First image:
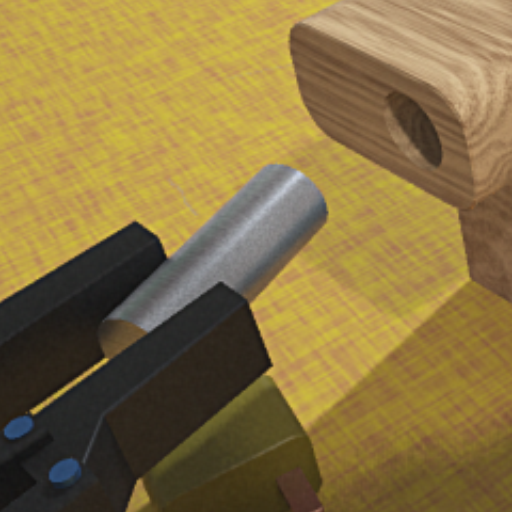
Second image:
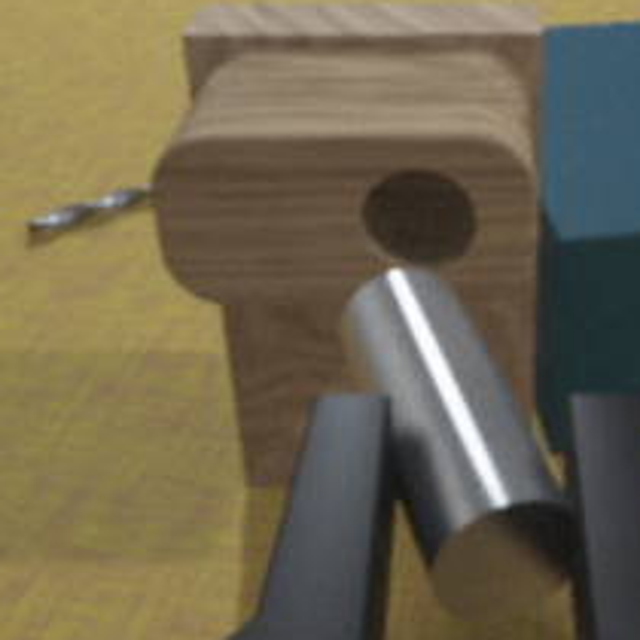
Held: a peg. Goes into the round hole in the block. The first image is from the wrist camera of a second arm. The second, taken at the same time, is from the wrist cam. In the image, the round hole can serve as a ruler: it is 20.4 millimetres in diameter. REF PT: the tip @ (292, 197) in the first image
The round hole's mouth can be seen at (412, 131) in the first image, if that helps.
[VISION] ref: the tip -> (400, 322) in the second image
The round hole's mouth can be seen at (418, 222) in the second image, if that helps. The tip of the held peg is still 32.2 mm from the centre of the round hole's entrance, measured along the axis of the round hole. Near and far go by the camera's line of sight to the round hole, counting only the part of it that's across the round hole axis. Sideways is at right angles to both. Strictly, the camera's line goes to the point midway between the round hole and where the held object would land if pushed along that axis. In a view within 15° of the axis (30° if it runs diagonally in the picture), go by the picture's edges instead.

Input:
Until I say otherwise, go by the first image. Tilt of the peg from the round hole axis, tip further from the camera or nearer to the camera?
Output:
Further

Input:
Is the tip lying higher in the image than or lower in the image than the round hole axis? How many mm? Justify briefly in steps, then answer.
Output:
Tip at (292, 197), round hole at (412, 131)
Gap along the axis ≈ 32.2 mm
Pushed straight in, it lands at (408, 126)
Its miss has a component of 6.4 px toward the top of the picture
Scale that way ≈ 4.35 px/mm
Offset = 6.4 / 4.35 = 1.5 mm
Final answer: Higher, 1.5 mm

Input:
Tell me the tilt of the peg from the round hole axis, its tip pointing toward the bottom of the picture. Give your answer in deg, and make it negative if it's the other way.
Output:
-12

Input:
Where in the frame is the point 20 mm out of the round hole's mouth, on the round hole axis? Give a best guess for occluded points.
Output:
(342, 174)

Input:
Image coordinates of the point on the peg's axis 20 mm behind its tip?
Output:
(232, 258)

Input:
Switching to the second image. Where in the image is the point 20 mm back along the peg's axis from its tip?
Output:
(438, 405)

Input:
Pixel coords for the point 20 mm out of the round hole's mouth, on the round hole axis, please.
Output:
(412, 283)

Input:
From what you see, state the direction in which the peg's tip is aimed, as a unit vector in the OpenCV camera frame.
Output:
[-0.31, -0.48, 0.82]

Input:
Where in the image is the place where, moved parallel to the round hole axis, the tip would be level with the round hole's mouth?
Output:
(411, 217)
